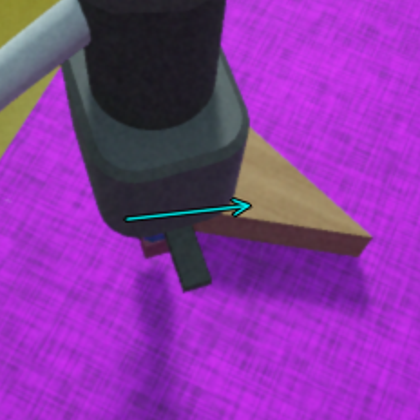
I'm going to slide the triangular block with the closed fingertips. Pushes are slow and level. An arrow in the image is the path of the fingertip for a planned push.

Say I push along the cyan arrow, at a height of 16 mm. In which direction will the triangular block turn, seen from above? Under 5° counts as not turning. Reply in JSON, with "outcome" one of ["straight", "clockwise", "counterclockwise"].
{"outcome": "counterclockwise"}
